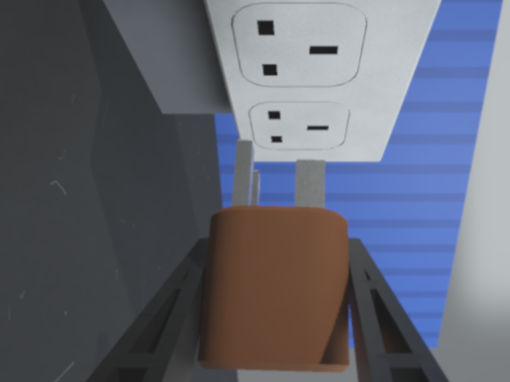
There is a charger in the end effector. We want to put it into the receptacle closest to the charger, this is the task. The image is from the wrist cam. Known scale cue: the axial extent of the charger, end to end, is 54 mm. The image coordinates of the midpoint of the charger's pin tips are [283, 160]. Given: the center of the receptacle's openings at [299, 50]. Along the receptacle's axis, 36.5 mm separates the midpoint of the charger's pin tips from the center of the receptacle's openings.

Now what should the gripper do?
Shift the charger 4 mm right. Then slide it straight in.
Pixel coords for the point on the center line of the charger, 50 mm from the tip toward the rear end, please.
[275, 350]
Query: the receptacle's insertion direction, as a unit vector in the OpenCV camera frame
[0.00, -0.93, 0.38]
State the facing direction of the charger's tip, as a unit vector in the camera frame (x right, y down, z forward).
[0.03, -0.93, 0.37]
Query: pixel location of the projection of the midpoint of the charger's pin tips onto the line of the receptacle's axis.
[299, 160]
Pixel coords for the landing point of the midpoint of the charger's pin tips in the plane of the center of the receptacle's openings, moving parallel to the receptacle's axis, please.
[285, 50]
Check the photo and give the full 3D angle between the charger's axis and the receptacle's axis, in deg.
2°
